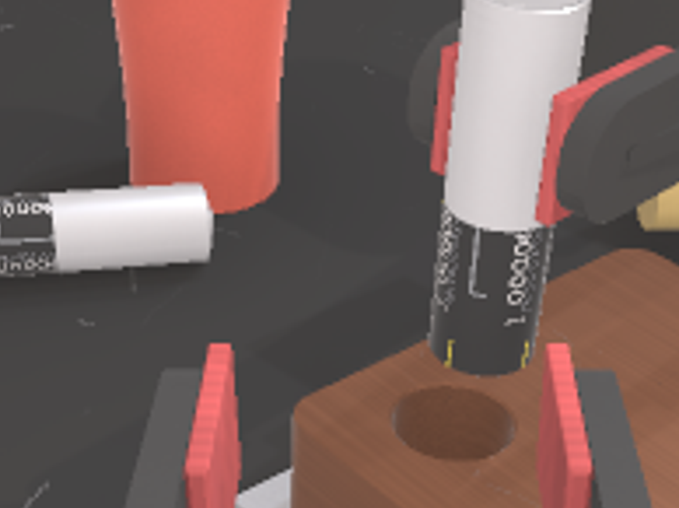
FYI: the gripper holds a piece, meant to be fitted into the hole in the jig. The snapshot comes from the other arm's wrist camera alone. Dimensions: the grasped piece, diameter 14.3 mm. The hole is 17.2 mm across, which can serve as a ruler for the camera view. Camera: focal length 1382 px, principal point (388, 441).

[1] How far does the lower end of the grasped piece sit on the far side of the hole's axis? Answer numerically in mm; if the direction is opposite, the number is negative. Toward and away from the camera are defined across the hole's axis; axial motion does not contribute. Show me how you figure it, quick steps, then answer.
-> Tip at (480, 347), hole at (453, 420)
Gap along the axis ≈ 11.7 mm
Pushed straight in, it lands at (471, 415)
Its miss has a component of 7.0 px further from the camera
Scale that way ≈ 4.34 px/mm
Offset = 7.0 / 4.34 = 1.6 mm
So: 1.6

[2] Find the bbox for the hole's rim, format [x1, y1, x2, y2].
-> [392, 383, 513, 459]

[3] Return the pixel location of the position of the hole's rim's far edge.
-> (458, 384)

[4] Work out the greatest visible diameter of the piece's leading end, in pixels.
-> 105 px

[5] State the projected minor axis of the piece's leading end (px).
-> 59 px

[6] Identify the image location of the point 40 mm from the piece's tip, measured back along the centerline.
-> (517, 68)

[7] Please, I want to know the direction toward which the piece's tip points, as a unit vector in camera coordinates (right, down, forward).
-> [-0.07, 0.78, 0.63]

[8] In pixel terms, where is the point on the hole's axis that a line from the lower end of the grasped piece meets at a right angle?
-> (461, 351)

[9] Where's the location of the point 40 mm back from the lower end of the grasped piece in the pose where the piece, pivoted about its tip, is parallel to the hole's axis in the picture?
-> (517, 68)
